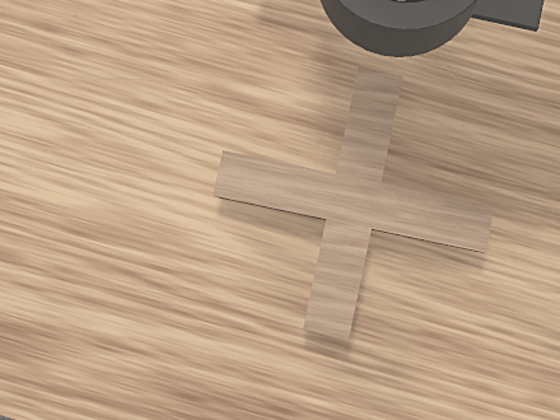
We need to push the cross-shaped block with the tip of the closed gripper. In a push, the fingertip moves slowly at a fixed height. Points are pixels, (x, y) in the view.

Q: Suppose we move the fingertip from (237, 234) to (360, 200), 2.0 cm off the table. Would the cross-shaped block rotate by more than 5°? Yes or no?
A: No
